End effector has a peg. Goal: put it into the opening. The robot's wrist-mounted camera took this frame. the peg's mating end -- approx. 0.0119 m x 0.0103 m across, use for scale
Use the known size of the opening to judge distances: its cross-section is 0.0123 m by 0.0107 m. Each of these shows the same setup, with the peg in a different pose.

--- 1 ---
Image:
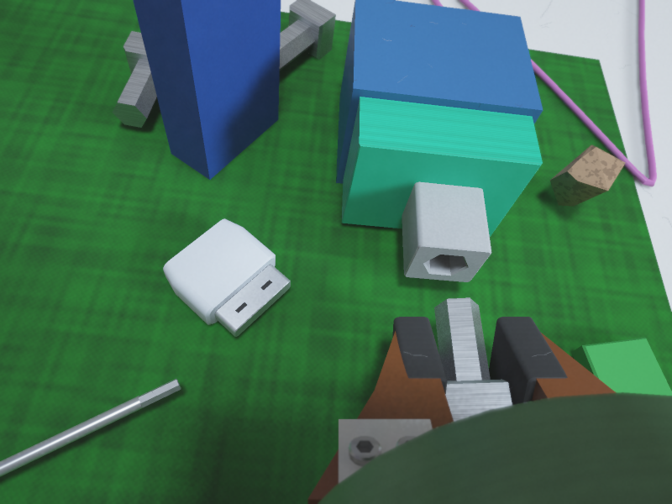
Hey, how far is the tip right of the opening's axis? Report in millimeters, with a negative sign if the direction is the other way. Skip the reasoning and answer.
1.8

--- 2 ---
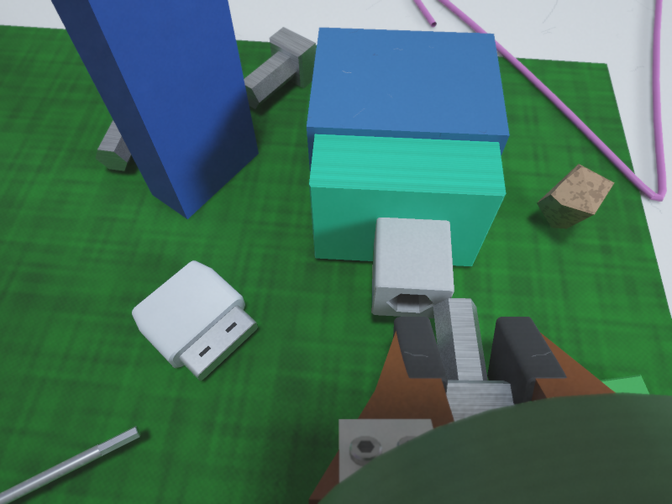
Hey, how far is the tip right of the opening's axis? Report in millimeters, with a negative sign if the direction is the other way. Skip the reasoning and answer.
11.9

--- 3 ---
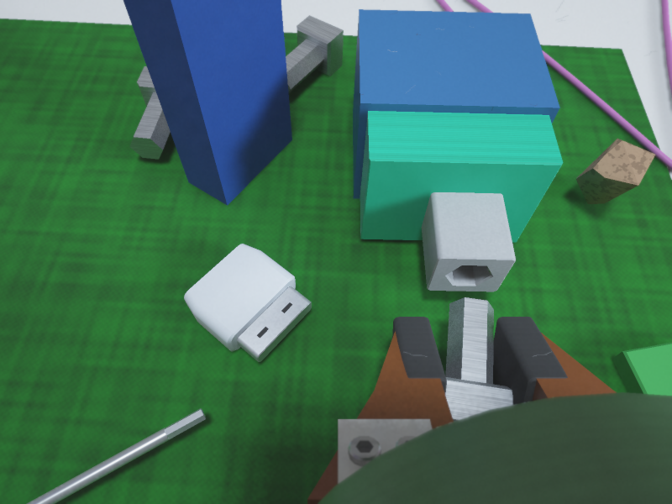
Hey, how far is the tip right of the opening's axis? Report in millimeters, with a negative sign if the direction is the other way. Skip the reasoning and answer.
-0.5
